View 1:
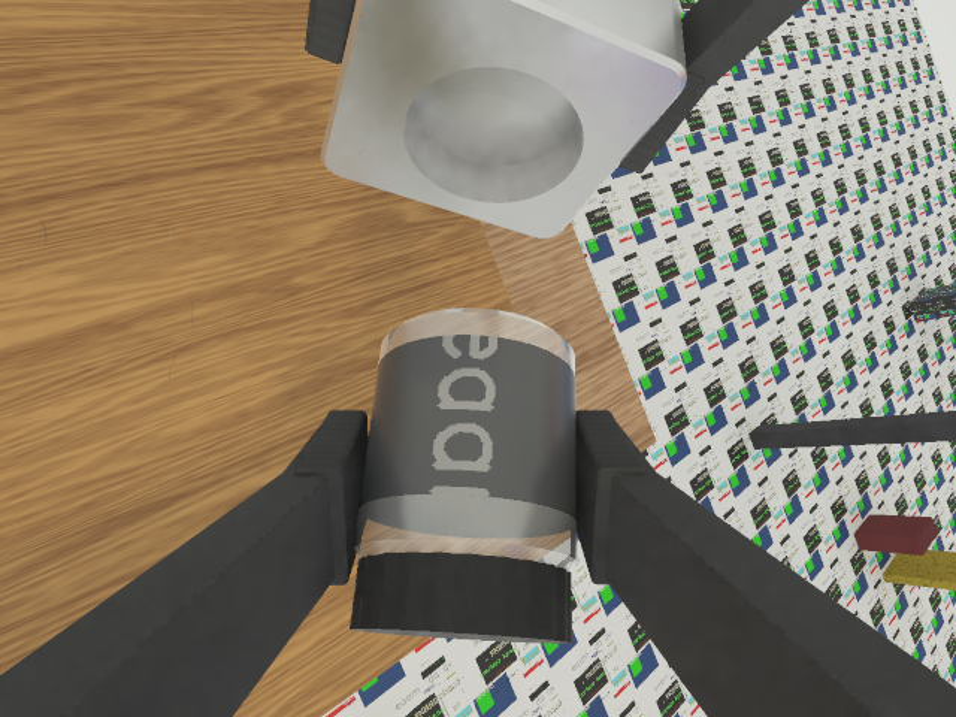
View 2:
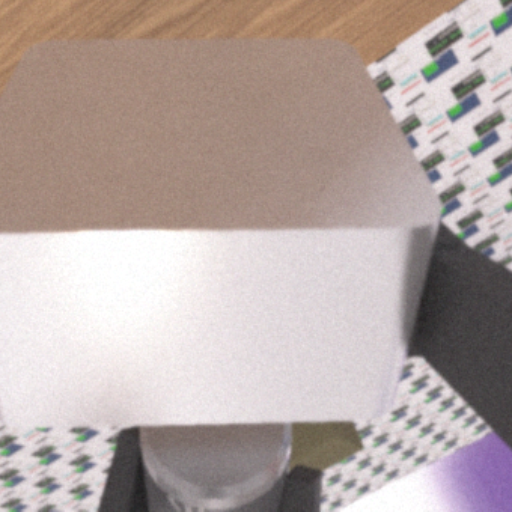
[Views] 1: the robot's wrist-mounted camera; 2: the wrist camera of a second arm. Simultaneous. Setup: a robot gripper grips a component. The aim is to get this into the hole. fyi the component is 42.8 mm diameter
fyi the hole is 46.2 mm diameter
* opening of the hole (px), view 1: (492, 143)
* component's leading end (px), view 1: (478, 351)
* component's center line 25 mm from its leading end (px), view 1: (471, 459)
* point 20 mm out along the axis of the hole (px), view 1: (487, 204)
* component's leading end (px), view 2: (215, 419)
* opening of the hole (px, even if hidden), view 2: (209, 276)
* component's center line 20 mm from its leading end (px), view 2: (216, 461)
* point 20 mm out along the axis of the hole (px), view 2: (208, 337)
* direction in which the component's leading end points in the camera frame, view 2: [-0.02, -0.84, -0.54]
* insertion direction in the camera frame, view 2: [0.01, -0.85, -0.53]
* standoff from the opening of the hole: 57.8 mm
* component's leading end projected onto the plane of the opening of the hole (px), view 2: (217, 264)
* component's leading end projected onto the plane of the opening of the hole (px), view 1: (494, 155)

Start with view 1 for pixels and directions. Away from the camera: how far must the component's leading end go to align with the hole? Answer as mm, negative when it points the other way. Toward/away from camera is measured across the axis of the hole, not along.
-4.2

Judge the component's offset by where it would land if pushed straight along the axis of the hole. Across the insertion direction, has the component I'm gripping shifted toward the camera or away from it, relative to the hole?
It has shifted away from the camera.

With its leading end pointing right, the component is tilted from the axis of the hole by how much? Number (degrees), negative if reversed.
-1

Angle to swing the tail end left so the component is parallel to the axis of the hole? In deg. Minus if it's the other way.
1

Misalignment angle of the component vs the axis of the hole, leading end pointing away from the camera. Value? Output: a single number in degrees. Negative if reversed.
-1

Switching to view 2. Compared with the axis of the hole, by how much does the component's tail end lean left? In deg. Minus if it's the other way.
-1
